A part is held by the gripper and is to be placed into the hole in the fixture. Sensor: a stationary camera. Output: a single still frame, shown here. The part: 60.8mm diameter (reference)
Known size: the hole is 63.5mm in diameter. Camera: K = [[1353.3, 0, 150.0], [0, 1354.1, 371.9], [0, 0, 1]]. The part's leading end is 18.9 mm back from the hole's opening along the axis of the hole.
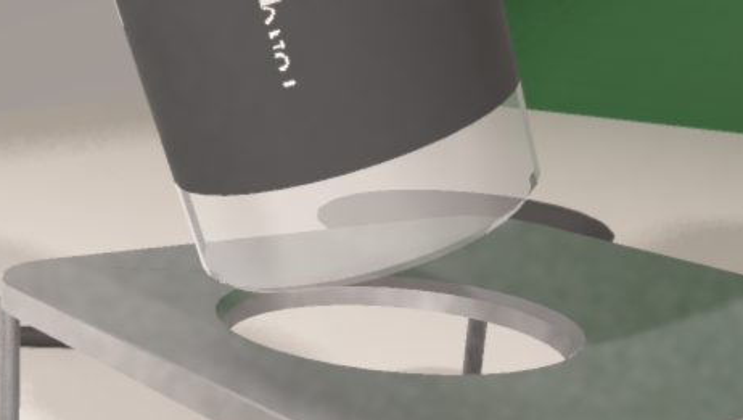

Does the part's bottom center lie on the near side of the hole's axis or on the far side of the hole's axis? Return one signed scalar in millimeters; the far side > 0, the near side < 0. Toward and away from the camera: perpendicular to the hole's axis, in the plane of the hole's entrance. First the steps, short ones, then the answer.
Bottom at x=368, y=222, hole at x=396, y=318
Gap along the axis ≈ 18.9 mm
Pushed straight in, it lands at x=359, y=324
Its miss has a component of 9.3 px to the near side
Scale that way ≈ 1.42 px/mm
Offset = 9.3 / 1.42 = 6.5 mm
So: -6.5
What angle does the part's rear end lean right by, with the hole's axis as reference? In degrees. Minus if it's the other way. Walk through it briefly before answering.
Bottom at x=368, y=222
30 mm back along its center line: x=323, y=59
If it were straight, that would be at x=384, y=49
The difference has a component of 58.7 px left
At about 5.93 px/mm, that's 58.7 / 5.93 = 9.9 mm
Its rear end leans asin(9.9 / 30) = 19° that way, so its bottom points right
So: -19
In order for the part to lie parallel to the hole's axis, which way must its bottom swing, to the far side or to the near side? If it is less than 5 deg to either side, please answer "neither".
near side
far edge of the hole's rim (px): x=398, y=278
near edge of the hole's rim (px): x=394, y=368
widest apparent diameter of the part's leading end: 324 px
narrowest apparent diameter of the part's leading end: 102 px
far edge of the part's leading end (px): x=367, y=175
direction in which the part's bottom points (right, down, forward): [0.31, 0.88, 0.37]
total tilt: 21 deg
